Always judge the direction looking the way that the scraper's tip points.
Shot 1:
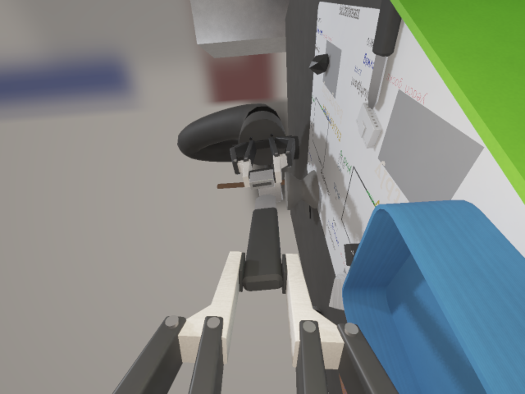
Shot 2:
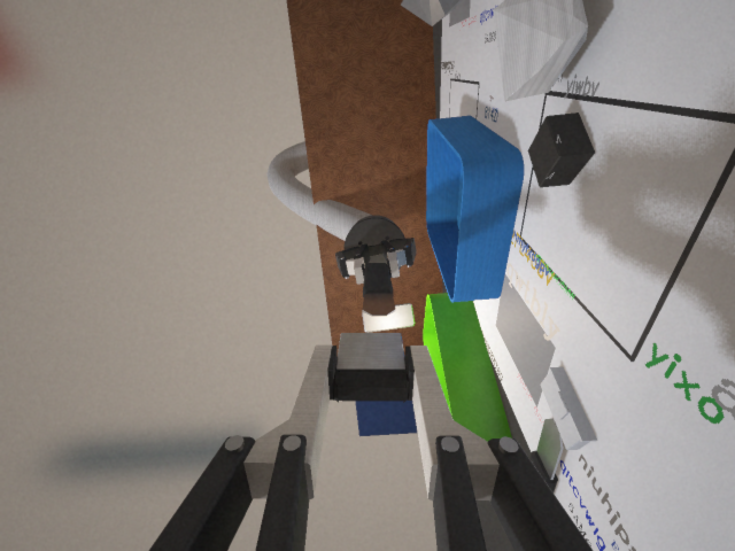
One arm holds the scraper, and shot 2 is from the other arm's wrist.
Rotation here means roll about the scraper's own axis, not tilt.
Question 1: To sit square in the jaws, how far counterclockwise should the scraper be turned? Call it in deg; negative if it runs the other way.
-10
